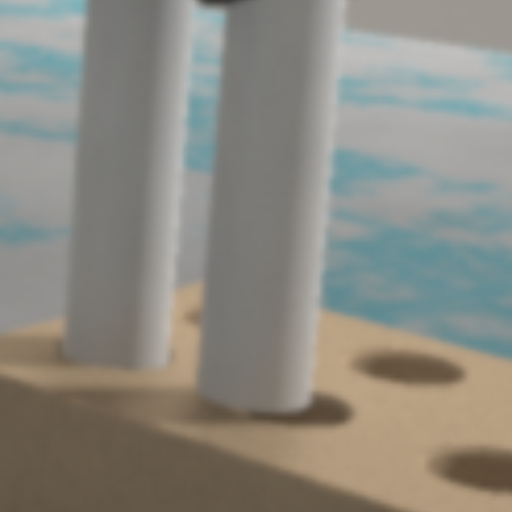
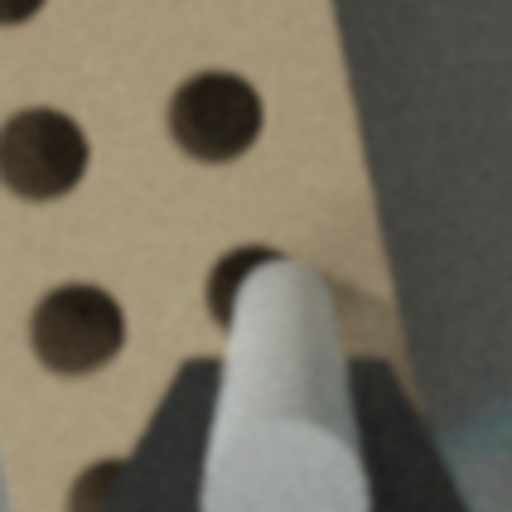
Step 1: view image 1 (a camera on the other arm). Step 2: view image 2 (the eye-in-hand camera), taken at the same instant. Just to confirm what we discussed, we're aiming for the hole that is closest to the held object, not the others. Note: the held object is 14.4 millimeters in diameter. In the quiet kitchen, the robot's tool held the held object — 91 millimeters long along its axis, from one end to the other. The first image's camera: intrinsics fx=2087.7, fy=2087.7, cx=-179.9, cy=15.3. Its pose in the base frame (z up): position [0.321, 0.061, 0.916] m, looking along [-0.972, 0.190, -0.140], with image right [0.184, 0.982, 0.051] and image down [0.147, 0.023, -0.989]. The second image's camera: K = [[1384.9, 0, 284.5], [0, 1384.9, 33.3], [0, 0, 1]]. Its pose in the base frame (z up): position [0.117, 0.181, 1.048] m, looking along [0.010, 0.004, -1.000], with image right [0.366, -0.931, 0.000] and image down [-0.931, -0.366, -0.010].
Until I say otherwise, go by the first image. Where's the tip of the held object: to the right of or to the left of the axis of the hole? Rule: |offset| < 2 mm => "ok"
Left
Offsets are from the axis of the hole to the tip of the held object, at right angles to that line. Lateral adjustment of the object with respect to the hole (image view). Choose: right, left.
Right
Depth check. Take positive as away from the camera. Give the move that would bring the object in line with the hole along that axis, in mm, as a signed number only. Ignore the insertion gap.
+1.8
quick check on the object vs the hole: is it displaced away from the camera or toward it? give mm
toward the camera, 1.8 mm
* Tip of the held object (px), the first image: (252, 393)
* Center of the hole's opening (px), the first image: (289, 405)
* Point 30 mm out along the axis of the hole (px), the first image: (308, 175)
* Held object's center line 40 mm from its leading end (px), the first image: (277, 84)
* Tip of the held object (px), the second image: (284, 308)
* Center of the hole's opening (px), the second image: (255, 292)
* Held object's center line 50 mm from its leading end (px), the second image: (284, 387)
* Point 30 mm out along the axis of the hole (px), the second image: (250, 332)
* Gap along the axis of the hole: 1.6 mm
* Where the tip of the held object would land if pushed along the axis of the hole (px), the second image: (284, 306)
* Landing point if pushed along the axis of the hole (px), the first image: (251, 405)
